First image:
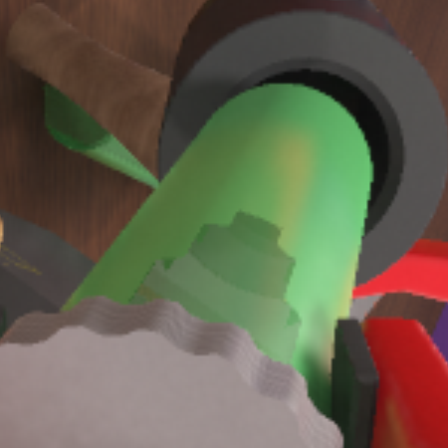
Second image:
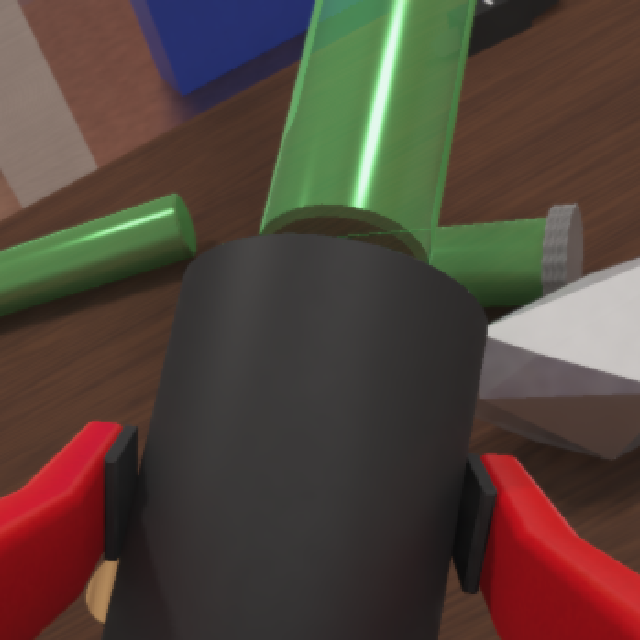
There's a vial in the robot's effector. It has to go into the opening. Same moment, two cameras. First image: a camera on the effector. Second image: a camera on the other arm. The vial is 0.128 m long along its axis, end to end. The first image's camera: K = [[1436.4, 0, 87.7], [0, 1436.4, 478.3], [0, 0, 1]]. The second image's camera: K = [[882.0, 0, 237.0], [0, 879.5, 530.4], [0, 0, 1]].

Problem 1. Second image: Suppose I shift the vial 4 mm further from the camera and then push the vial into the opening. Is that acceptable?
No. That move goes the wrong way. Swing the vial's back end 7.1 degrees nearer to the camera, pivoting on its tip. Move the vial 4 mm nearer to the camera. Then slide it straight in.
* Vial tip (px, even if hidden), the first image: (280, 174)
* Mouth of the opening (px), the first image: (301, 161)
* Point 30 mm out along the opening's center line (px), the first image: (311, 209)
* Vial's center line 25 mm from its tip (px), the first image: (263, 212)
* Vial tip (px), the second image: (340, 267)
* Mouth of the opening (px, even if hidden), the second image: (332, 313)
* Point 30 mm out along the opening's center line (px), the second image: (367, 133)
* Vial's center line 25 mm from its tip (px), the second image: (367, 137)
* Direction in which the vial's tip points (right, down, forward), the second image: [-0.21, 0.93, -0.29]
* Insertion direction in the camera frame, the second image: [-0.20, 0.97, -0.17]
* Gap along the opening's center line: 9 mm
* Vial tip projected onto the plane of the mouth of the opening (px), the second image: (329, 322)
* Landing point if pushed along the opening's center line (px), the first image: (278, 161)
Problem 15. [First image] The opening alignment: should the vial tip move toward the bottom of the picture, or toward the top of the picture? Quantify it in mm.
0 mm
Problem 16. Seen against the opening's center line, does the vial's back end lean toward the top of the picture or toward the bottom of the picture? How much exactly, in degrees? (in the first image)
0.8 degrees up
